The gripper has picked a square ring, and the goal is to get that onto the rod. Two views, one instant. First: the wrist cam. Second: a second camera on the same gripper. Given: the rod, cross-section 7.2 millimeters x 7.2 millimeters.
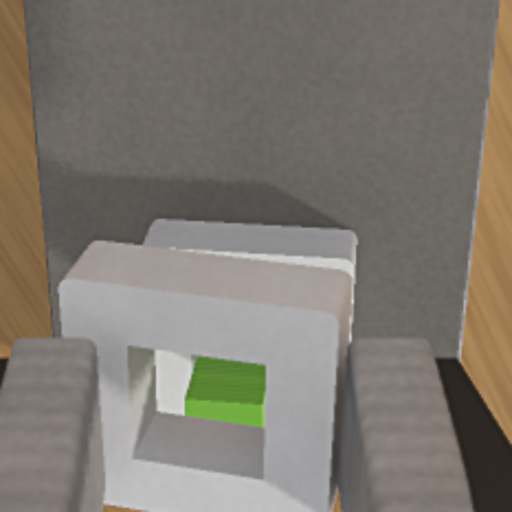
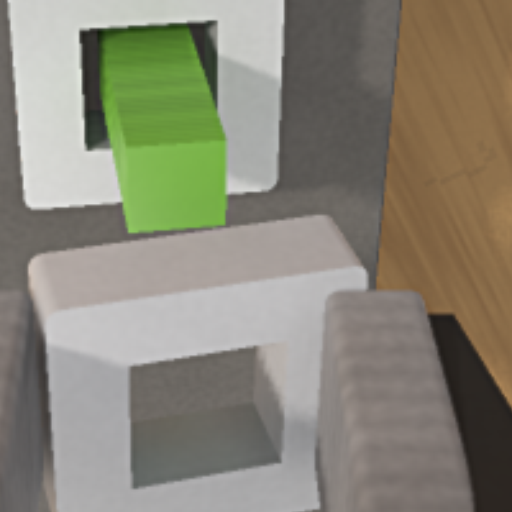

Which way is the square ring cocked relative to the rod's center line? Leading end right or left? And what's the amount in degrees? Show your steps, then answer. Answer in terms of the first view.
Leading end at (218, 367)
10 mm back along its center line: (185, 437)
If it were straight, that would be at (199, 438)
The difference has a component of 14.1 px left
At about 13.12 px/mm, that's 14.1 / 13.12 = 1.1 mm
Its tail end leans asin(1.1 / 10) = 6° that way, so its leading end points right
=> Right, 6 degrees
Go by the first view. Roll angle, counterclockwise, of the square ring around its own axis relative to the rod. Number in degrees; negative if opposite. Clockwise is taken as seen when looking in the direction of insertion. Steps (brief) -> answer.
Across its leading end, its midline runs from (95, 349) to (347, 385)
Matched to the rod, that would run from (95, 350) to (347, 384)
So it's rolled about 0°
=> 0
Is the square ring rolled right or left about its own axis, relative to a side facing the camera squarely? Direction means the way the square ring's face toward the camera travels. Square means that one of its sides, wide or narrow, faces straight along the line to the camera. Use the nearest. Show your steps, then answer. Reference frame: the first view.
Across its leading end, its midline runs from (95, 349) to (347, 385)
Square to the camera, that would run from (101, 312) to (336, 422)
So it's rolled about 21° left
=> Left
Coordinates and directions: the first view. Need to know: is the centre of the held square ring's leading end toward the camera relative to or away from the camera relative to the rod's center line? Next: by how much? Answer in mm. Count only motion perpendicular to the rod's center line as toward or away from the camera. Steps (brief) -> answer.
The first view: leading end at (218, 367), rod at (223, 433)
The second view: leading end at (183, 355), rod at (176, 187)
Let g be the gap along the axis, d the offset away from the first view's camera, and s the offset to the right in the first view
s ≈ -1.9 mm
In the first view it looks -5.3 mm out along the axis: 0.6 g + 0.8 d + 0.01 s = -5.3
In the second view it looks 12.0 mm out along the axis: 0.54 g - 0.77 d - 0.34 s = 12.0
Solving: g = 5.6 mm, d = -10.8 mm
=> Toward, 10.8 mm
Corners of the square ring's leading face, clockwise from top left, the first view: (88, 237), (354, 269), (340, 489), (101, 450)
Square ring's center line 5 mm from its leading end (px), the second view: (201, 399)
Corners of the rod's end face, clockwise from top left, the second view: (125, 147), (227, 140), (225, 225), (128, 233)
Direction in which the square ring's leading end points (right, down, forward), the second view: [-0.25, -0.53, 0.81]
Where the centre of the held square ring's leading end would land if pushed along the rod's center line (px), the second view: (172, 310)
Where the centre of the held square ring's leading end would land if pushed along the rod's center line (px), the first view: (227, 332)
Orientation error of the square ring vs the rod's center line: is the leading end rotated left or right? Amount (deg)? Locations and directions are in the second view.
Left, 6 degrees
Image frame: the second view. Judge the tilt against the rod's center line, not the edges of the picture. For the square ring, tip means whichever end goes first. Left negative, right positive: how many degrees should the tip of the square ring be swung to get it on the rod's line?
6°
